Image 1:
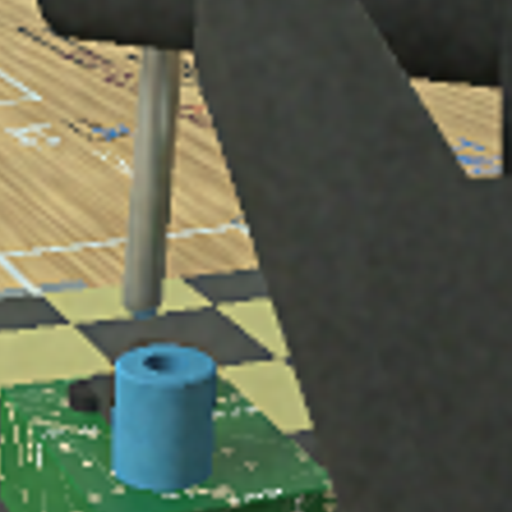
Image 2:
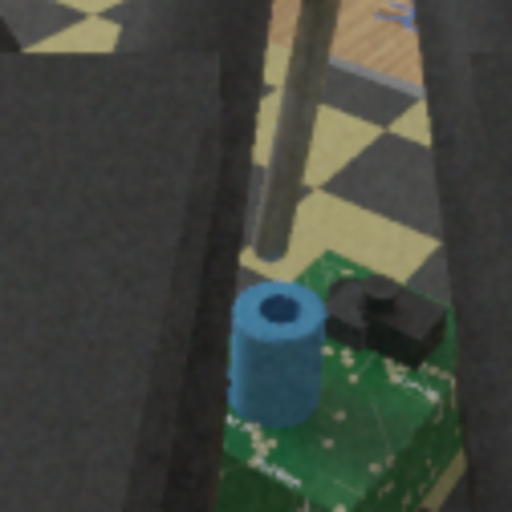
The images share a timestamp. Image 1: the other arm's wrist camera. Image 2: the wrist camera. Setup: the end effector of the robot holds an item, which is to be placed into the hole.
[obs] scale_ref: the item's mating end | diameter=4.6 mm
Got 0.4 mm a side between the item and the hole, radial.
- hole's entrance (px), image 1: (166,363)
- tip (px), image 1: (140,316)
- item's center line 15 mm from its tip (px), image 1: (151,184)
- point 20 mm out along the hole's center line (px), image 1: (170,192)
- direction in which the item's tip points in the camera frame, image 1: [-0.06, 1.00, 0.07]
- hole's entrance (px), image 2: (280,309)
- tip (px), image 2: (267,258)
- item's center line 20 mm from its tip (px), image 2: (296,119)
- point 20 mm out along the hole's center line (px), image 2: (290,170)
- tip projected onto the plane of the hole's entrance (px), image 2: (264,296)
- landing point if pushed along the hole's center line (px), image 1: (139,363)
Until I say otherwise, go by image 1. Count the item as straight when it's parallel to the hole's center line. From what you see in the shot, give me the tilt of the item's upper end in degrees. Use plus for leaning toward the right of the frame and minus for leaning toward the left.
3.4°
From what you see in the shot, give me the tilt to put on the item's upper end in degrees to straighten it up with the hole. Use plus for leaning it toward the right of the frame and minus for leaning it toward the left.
-3.4°
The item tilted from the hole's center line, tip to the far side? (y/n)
no
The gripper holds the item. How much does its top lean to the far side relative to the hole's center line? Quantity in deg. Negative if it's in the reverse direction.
+5.6
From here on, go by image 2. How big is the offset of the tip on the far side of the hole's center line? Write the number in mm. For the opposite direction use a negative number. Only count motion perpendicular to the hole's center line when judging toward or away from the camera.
+2.2
